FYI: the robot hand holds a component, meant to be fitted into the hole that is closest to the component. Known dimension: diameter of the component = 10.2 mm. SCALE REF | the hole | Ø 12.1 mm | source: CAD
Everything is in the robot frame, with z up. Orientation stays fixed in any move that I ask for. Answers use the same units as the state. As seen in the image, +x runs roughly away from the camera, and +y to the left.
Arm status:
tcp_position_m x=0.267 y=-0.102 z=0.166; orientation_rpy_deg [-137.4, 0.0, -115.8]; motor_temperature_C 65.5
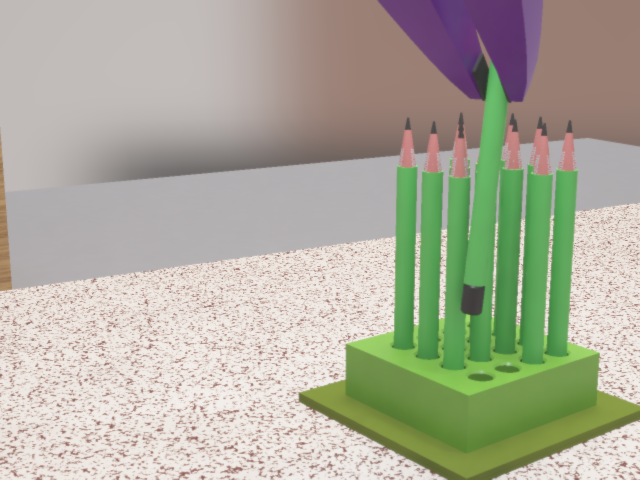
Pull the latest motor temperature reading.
65.5 C
